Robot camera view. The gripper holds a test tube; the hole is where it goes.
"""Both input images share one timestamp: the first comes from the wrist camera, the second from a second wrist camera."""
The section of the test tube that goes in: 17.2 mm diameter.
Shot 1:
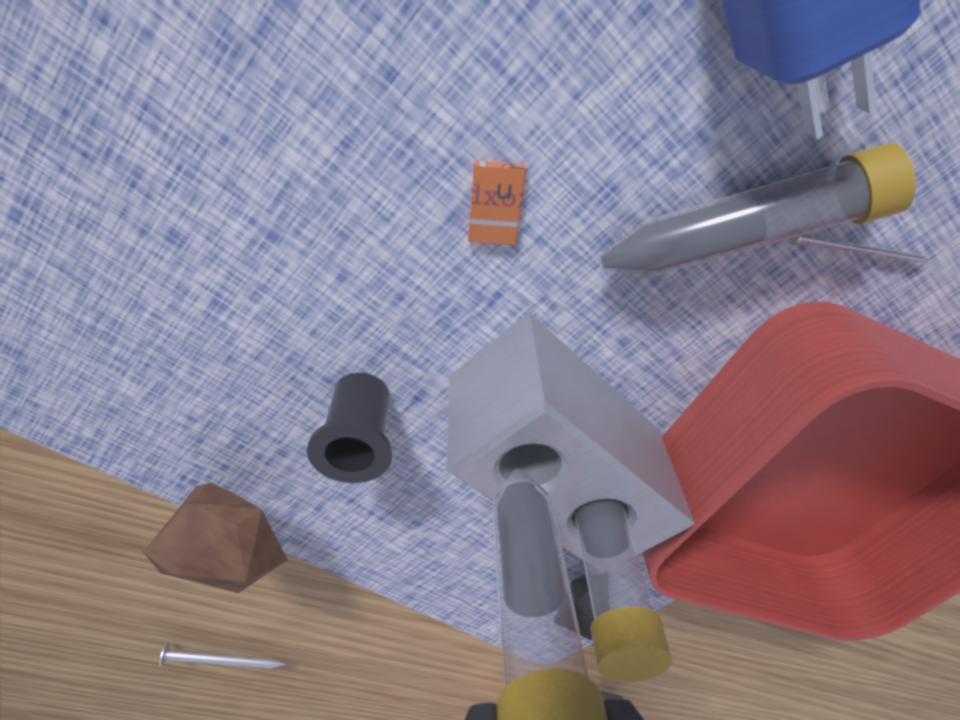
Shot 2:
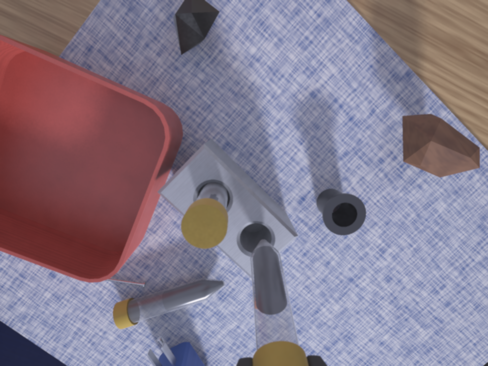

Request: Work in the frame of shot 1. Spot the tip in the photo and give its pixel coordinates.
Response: (517, 474)

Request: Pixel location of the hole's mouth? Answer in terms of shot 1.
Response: (531, 470)

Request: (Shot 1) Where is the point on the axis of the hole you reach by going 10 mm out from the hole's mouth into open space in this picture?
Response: (534, 495)

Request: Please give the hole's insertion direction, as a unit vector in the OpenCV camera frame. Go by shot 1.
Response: [-0.03, -0.60, 0.80]

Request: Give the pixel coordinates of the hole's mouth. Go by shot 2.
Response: (255, 239)

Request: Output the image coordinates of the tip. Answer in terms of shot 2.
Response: (263, 242)

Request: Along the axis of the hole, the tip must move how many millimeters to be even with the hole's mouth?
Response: 2.4 mm

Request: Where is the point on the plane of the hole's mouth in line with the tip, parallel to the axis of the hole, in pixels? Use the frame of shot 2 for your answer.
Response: (262, 240)

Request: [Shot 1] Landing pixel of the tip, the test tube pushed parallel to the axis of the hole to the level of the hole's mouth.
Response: (517, 469)

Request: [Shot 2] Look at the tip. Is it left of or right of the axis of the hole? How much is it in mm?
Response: 4.2 mm right

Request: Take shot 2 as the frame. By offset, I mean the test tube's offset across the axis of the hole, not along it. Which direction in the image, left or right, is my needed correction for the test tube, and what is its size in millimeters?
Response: Left, 4.2 mm

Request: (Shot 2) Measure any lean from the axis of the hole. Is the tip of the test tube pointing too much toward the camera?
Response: Yes

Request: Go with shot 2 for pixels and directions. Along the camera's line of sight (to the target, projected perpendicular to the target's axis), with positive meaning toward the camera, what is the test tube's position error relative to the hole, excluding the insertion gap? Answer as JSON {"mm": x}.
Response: {"mm": -1.5}

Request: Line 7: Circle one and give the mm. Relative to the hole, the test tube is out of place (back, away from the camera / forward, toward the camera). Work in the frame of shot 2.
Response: Back, away from the camera, 1.5 mm

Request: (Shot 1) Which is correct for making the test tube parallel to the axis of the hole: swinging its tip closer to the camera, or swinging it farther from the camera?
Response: Closer

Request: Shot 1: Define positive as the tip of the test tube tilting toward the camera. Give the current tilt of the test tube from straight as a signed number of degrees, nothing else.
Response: -13
